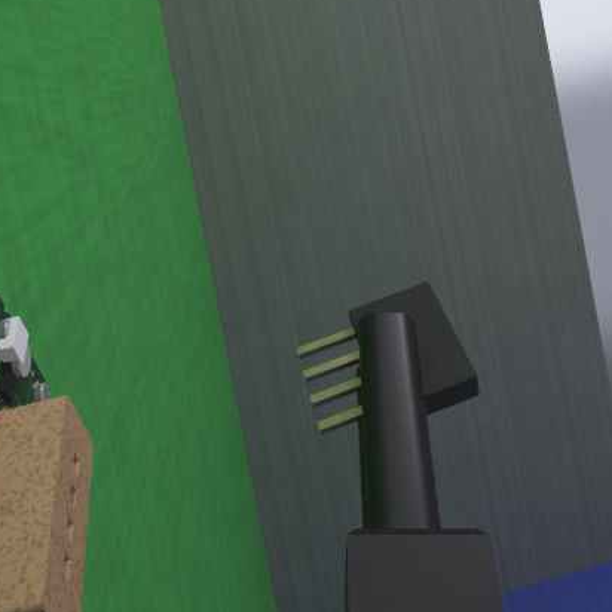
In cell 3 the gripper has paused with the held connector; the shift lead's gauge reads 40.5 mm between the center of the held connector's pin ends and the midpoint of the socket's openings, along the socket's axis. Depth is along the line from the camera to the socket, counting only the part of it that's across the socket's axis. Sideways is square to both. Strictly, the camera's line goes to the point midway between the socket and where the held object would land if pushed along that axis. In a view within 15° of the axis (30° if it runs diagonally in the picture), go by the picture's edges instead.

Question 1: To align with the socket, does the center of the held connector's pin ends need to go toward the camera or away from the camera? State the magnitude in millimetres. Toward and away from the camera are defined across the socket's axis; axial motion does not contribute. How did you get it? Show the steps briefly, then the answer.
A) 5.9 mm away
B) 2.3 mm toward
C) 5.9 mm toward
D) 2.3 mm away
Tip at [308, 389], socket at [71, 512]
Gap along the axis ≈ 40.5 mm
Pushed straight in, it lands at [78, 446]
Its miss has a component of 11.0 px away from the camera
Scale that way ≈ 1.86 px/mm
Offset = 11.0 / 1.86 = 5.9 mm
Final answer: C
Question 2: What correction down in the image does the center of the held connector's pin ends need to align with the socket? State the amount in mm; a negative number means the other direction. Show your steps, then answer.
Tip at [308, 389], socket at [71, 512]
Gap along the axis ≈ 40.5 mm
Pushed straight in, it lands at [78, 446]
Its miss has a component of 63.1 px up in the image
Scale that way ≈ 6.78 px/mm
Offset = 63.1 / 6.78 = 9.3 mm
Final answer: 9.3
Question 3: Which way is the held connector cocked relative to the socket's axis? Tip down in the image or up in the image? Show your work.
Tip at [308, 389]
20 mm back along its center line: [411, 350]
If it were straight, that would be at [414, 363]
The difference has a component of 12.7 px up in the image
At about 5.9 px/mm, that's 12.7 / 5.9 = 2.2 mm
Its tail end leans asin(2.2 / 20) = 6° that way, so its tip points down in the image
Final answer: down
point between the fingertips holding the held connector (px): [383, 341]
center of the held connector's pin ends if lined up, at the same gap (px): [320, 447]
